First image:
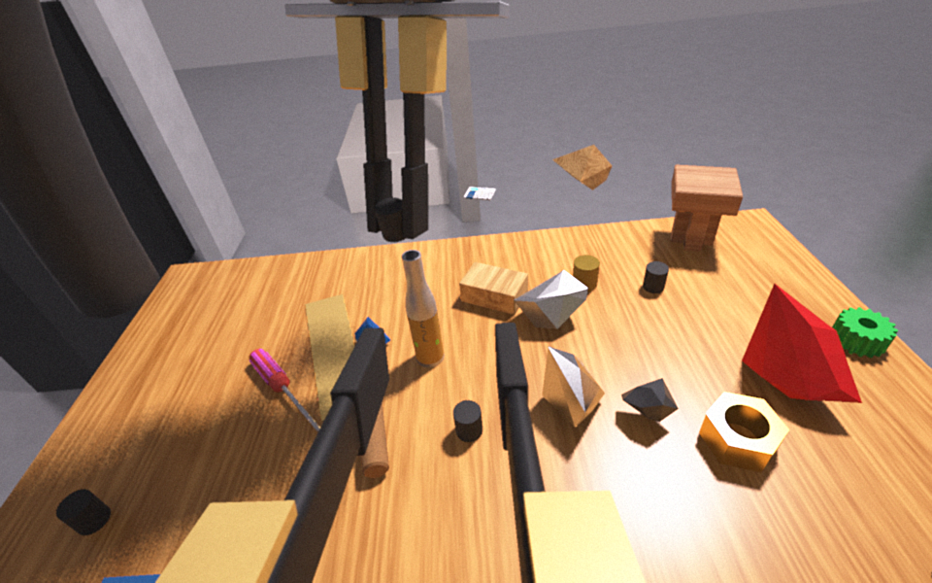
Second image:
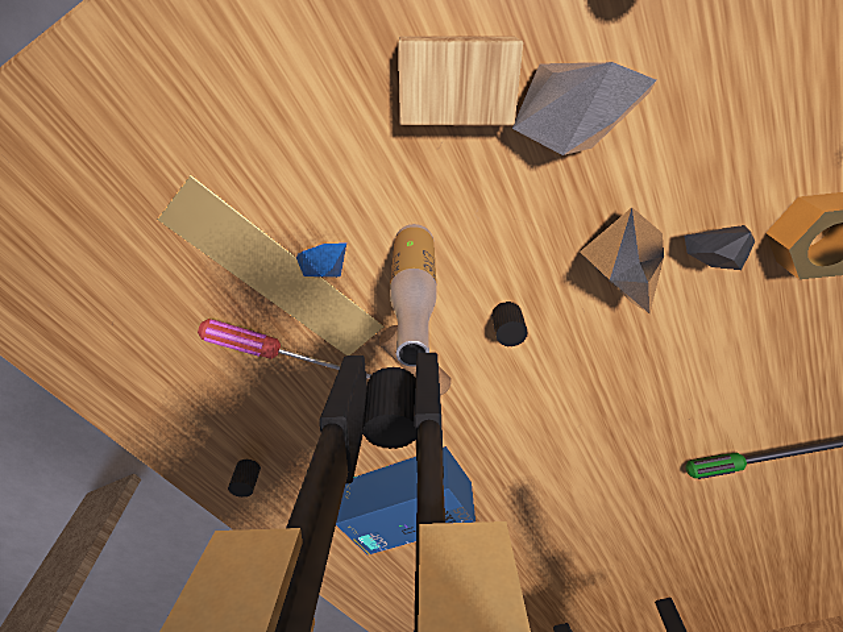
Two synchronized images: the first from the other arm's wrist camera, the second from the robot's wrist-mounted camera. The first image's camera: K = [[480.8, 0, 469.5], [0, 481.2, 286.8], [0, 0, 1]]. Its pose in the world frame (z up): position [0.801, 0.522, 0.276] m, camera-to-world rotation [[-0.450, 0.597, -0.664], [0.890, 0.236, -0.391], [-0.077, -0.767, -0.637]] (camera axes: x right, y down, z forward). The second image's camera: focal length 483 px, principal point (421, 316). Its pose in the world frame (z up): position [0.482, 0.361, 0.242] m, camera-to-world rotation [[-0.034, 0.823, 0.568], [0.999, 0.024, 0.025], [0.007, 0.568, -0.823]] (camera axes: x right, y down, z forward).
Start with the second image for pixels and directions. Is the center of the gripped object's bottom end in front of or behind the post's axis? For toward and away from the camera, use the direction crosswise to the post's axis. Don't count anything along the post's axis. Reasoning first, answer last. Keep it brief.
The second image: leading end at (392, 384), post at (412, 354)
The first image: leading end at (396, 233), post at (411, 255)
Let g be the gap along the axis, d the offset away from the second image's camera, and s the offset to the right in the second image
s ≈ -6.9 mm
In the second image it looks 10.9 mm out along the axis: 0.63 g + 0.77 d + 0.02 s = 10.9
In the first image it looks 14.9 mm out along the axis: 0.82 g - 0.44 d - 0.36 s = 14.9
Solving: g = 15.9 mm, d = 1.4 mm
Answer: behind

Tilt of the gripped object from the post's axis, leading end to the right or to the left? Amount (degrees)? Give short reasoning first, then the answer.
Leading end at (392, 384)
20 mm back along its center line: (390, 430)
If it were straight, that would be at (390, 427)
The difference has a component of 0.6 px to the right
At about 3.08 px/mm, that's 0.6 / 3.08 = 0.2 mm
Its rear end leans asin(0.2 / 20) = 1° that way, so its leading end points to the left
Answer: 1° left

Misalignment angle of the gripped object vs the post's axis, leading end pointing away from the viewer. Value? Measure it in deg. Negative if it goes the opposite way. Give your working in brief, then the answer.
If it were straight, the gripped object would be seen about 43° from end-on
It's seen about 48° from end-on
Its rear end leans 48 - 43 = 5° away from the viewer, so its leading end points toward the viewer
Answer: -5

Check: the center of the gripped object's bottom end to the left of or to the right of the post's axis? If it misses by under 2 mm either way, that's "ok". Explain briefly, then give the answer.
Leading end at (392, 384), post at (412, 354)
Gap along the axis ≈ 15.8 mm
Pushed straight on, it lands at (394, 356)
Its miss has a component of 17.9 px to the left
Scale that way ≈ 2.6 px/mm
Offset = 17.9 / 2.6 = 6.9 mm
Answer: left
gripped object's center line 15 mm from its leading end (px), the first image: (391, 213)
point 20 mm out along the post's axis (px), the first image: (406, 228)
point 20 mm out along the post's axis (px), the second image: (412, 390)
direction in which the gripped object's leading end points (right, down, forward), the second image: [-0.01, -0.64, 0.77]
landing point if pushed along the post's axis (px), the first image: (401, 253)

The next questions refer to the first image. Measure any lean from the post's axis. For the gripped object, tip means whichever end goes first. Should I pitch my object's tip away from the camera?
No.

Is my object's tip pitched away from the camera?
Yes.
